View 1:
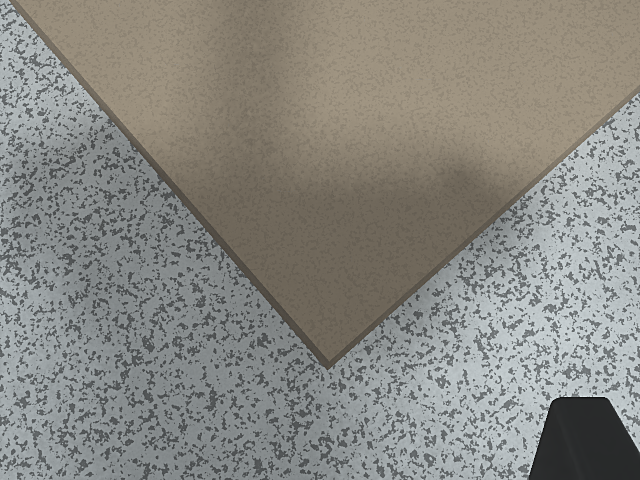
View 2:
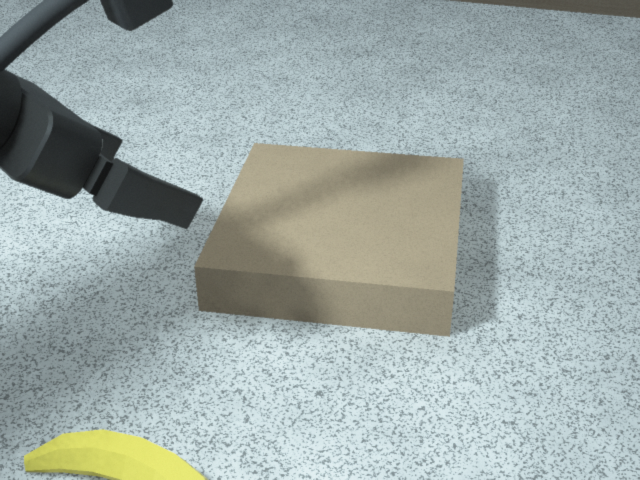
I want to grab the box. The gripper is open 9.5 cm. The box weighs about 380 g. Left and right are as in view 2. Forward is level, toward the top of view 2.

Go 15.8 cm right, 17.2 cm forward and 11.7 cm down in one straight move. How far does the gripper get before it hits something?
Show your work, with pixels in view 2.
Path of the gripper's tip: [149, 180] to [366, 194]
Height above the table: 11.6 cm to -0.1 cm
After 14.8 cm, a finger hits the box at [319, 226].
Answer: About 14.8 cm
